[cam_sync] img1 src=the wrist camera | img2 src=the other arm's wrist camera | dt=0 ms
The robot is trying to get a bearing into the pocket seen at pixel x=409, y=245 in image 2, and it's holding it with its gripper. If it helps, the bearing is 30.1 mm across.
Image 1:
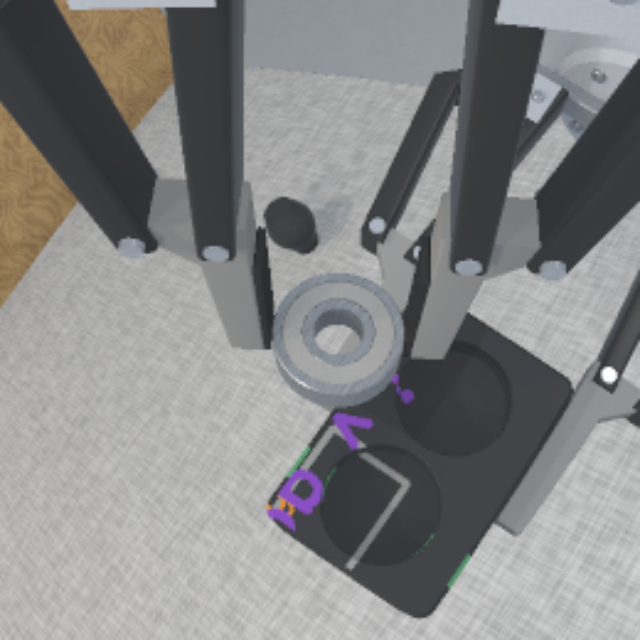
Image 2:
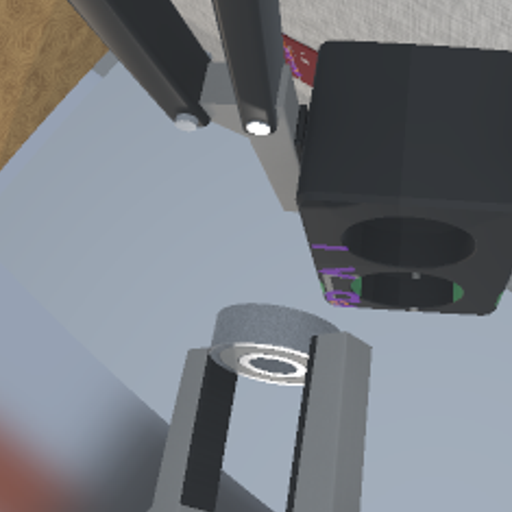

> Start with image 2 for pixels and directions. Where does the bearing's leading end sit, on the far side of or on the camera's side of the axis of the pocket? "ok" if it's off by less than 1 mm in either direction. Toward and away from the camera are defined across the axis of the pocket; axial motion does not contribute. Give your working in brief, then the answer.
Image 2: leading end at [279, 329], pocket at [409, 245]
Image 1: leading end at [337, 346], pocket at [454, 397]
Let g be the gap along the axis, d the offset away from image 2's camera, and s the offset to the right in image 2
s ≈ -27.8 mm
In image 2 it looks 21.7 mm out along the axis: 0.93 g + 0.38 d + 0.03 s = 21.7
In image 1 it looks -3.3 mm out along the axis: 0.26 g - 0.95 d - 0.16 s = -3.3
Solving: g = 18.8 mm, d = 13.3 mm
Answer: far side
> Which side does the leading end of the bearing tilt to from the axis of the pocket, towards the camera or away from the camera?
away
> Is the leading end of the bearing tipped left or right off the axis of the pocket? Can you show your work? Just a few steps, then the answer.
Leading end at [279, 329]
10 mm back along its center line: [272, 369]
If it were straight, that would be at [274, 370]
The difference has a component of 1.8 px left
At about 4.33 px/mm, that's 1.8 / 4.33 = 0.4 mm
Its rear end leans asin(0.4 / 10) = 2° that way, so its leading end points right
Answer: right
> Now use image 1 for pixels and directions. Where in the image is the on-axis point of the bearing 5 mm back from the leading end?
[338, 338]
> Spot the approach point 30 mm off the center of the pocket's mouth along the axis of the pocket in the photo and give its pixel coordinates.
[472, 365]
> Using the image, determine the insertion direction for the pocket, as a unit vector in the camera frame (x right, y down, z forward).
[0.00, 0.29, 0.96]
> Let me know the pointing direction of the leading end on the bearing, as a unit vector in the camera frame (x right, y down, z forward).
[-0.03, 0.38, 0.92]
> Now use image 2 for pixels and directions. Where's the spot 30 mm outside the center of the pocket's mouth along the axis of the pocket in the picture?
[400, 375]
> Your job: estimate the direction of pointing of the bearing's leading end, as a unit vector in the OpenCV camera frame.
[0.09, -0.87, 0.49]
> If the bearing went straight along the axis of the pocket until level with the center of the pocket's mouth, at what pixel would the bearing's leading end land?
[289, 254]
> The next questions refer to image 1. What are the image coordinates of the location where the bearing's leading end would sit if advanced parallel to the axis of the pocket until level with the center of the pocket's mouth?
[338, 368]
